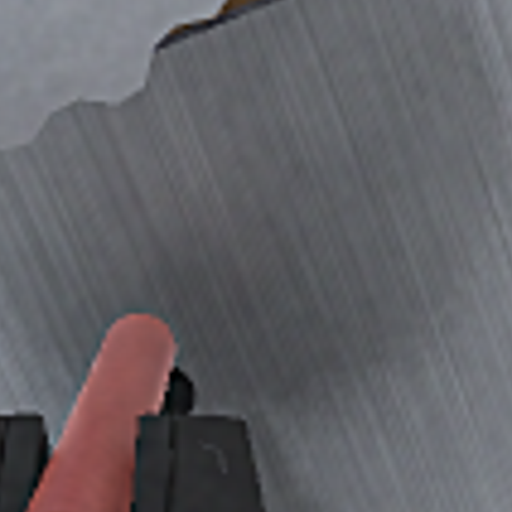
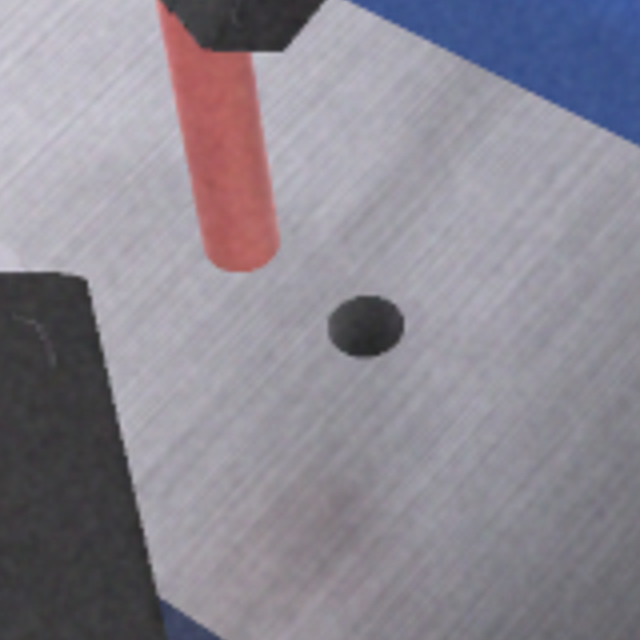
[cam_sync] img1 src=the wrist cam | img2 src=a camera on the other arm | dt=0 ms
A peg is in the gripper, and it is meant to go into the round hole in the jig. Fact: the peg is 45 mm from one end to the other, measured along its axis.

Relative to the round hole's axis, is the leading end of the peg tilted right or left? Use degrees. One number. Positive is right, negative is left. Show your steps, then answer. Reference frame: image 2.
Leading end at (241, 242)
20 mm back along its center line: (209, 57)
If it were straight, that would be at (209, 58)
The difference has a component of 0.1 px right
At about 14.82 px/mm, that's 0.1 / 14.82 = 0.0 mm
Its rear end leans asin(0.0 / 20) = 0° that way
Final answer: 0
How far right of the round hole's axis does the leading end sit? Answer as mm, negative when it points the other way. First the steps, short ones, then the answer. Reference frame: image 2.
Leading end at (241, 242), round hole at (365, 326)
Gap along the axis ≈ 17.7 mm
Pushed straight in, it lands at (265, 379)
Its miss has a component of 106.5 px left
Scale that way ≈ 12.5 px/mm
Offset = 106.5 / 12.5 = 8.5 mm
Final answer: -8.5
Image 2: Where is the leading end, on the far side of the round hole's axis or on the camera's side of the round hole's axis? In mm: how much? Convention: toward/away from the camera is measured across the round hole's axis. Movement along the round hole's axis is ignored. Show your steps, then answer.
Image 2: leading end at (241, 242), round hole at (365, 326)
Image 1: leading end at (140, 347), round hole at (162, 396)
Let g be the gap along the axis, d the offset away from image 2's camera, and s the offset to the right in image 2
s ≈ -8.5 mm
In image 2 it looks 7.3 mm out along the axis: 0.6 g + 0.8 d + 0.03 s = 7.3
In image 1 it looks -2.9 mm across the axis (right is positive): 0.99 d - 0.11 s = -2.9
Solving: g = 17.8 mm, d = -3.9 mm
Final answer: camera's side, 3.9 mm
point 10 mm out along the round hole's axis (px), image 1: (152, 428)
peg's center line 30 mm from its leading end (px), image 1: (95, 471)
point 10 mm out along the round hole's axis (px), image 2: (357, 249)
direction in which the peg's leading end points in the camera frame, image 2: [0.14, 0.57, 0.81]
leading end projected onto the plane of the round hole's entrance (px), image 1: (159, 299)
